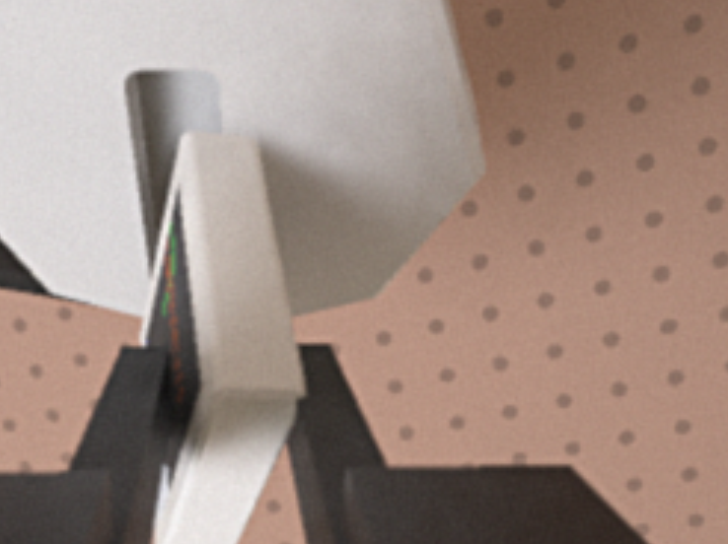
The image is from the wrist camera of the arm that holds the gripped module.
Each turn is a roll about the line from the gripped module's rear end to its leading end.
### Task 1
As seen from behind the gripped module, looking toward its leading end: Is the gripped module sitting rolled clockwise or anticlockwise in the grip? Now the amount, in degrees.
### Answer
12° clockwise
